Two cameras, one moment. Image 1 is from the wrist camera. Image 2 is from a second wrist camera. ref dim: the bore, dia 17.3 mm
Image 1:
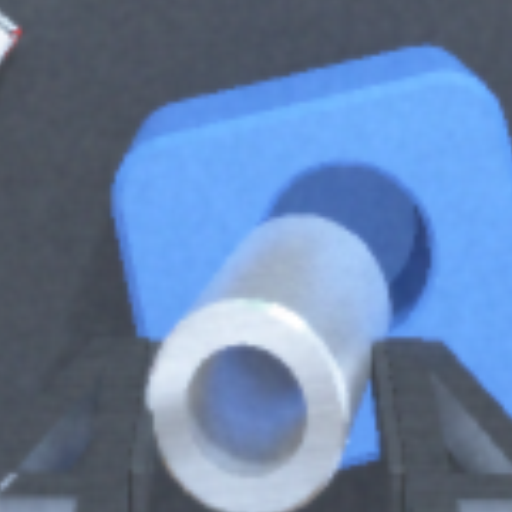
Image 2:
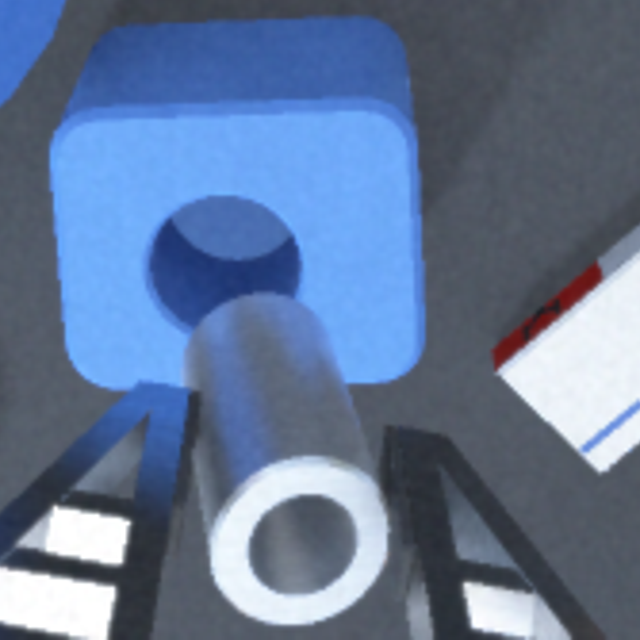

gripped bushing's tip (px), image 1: [304, 304]
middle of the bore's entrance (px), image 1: [345, 256]
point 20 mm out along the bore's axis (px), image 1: [356, 309]
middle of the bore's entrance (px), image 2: [225, 269]
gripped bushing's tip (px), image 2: [257, 365]
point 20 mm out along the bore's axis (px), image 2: [210, 379]
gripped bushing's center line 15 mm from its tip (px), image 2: [282, 462]
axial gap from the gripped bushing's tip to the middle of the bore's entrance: 16.9 mm
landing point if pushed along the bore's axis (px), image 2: [265, 273]
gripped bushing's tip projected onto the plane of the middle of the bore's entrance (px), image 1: [300, 260]
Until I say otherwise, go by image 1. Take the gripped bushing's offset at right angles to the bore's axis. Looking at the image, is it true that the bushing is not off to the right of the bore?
Yes
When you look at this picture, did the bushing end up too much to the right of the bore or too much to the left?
left
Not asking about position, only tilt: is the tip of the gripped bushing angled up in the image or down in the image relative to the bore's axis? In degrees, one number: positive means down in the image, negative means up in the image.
-3
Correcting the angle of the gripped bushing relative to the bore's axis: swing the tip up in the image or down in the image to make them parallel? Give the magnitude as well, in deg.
3 degrees down
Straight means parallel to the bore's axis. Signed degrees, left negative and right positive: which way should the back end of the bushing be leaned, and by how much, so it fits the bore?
+11°
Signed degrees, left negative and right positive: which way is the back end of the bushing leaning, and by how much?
-11°
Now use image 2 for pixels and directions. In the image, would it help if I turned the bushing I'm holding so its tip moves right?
Yes
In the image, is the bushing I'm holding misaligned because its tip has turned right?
No
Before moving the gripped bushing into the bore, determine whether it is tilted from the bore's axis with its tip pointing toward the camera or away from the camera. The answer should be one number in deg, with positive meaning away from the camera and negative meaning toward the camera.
2
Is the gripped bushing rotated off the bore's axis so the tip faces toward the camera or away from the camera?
away
